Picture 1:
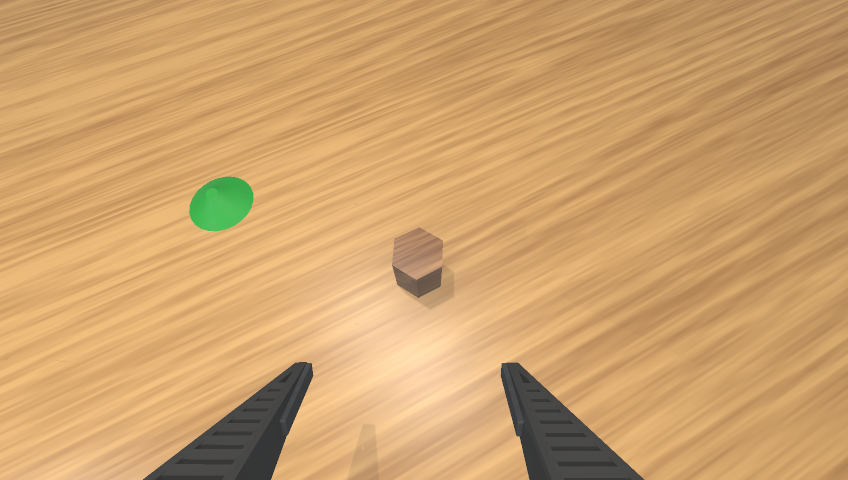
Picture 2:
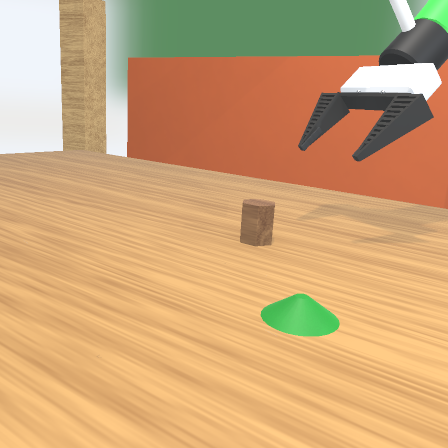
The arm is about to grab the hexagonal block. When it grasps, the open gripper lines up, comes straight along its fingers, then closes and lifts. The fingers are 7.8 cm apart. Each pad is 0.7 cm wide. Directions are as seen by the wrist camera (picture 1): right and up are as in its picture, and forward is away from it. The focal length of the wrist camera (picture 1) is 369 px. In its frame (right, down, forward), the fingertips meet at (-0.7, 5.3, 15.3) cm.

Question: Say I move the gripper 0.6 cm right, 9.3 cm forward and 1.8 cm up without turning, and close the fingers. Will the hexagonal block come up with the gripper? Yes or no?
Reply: No

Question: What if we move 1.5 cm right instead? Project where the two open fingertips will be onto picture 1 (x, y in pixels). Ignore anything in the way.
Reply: (349, 368) and (538, 369)

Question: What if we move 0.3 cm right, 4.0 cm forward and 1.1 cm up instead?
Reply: (341, 321) and (490, 321)

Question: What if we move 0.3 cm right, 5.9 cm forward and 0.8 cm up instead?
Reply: (349, 319) and (484, 319)

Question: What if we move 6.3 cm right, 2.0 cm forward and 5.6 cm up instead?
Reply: (460, 233) and (626, 233)

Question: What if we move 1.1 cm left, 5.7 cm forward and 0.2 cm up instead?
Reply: (323, 330) and (460, 330)

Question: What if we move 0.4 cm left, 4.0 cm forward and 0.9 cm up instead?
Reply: (327, 324) and (476, 324)

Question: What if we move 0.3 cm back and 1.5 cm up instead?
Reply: (310, 335) and (502, 335)
